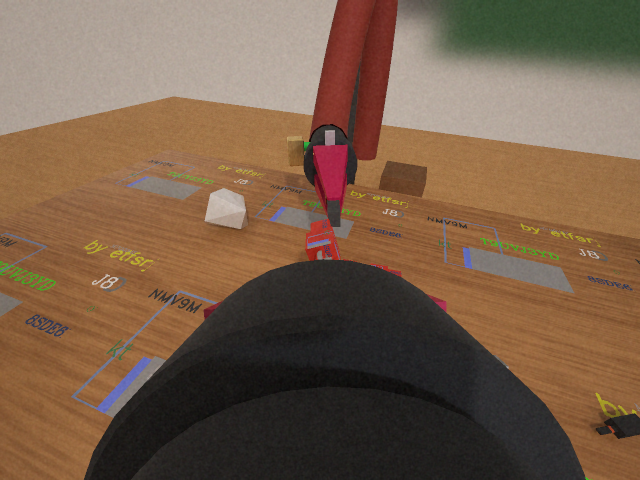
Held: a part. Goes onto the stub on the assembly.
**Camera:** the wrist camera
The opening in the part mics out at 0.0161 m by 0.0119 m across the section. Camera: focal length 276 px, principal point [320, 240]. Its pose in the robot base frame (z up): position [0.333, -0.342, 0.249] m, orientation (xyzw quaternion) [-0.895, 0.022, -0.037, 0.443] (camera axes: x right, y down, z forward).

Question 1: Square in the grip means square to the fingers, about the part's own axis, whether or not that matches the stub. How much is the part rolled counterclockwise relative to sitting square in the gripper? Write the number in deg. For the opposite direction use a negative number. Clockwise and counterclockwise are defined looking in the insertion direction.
+14
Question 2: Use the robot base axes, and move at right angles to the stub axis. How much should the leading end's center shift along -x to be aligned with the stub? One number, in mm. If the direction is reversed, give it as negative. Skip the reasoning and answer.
-10.0
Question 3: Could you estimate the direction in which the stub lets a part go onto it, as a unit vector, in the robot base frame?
[0.08, 0.99, -0.07]
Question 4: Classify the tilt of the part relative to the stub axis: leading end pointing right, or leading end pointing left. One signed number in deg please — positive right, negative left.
-1
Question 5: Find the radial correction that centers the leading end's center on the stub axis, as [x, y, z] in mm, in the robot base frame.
[10.0, -0.7, 1.2]
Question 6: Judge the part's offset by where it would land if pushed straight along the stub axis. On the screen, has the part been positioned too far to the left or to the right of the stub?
It has been positioned too far to the left.
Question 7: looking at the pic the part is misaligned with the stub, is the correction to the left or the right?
to the right
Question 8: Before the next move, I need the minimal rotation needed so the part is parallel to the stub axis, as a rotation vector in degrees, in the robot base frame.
[0, 0, -1]
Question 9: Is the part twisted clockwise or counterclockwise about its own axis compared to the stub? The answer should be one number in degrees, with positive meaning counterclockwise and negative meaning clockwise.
+14
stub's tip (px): [334, 219]
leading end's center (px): [322, 230]
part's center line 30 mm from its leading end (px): [323, 252]
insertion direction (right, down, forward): [0.00, -0.55, 0.83]
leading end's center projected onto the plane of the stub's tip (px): [322, 220]
